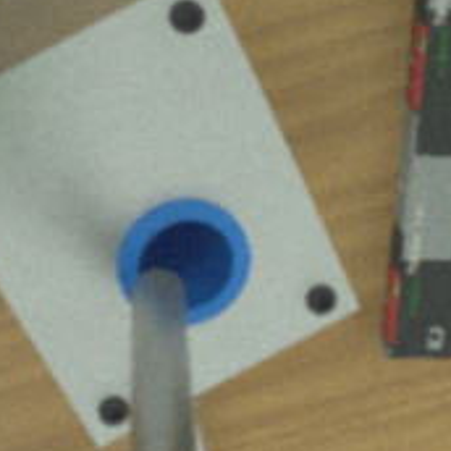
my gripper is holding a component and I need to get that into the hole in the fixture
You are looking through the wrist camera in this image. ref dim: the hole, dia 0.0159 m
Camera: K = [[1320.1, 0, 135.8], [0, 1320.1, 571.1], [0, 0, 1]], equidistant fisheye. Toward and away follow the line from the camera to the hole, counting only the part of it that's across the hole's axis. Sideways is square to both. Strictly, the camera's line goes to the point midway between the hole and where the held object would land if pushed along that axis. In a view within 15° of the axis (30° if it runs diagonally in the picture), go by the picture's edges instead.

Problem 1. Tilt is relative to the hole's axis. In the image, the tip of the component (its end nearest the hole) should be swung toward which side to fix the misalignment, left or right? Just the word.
left
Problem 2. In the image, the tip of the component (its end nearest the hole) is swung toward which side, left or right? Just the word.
right
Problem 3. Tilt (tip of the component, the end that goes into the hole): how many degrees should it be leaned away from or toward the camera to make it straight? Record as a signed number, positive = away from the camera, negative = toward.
-8°
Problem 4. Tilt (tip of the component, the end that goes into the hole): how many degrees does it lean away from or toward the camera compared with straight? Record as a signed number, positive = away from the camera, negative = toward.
8°
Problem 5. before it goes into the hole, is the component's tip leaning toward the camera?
no
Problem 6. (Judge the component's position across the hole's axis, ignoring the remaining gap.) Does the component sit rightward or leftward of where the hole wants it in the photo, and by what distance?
Leftward, 6 mm
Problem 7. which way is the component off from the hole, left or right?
left
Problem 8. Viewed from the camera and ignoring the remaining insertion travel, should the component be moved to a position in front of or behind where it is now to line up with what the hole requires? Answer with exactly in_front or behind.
in_front
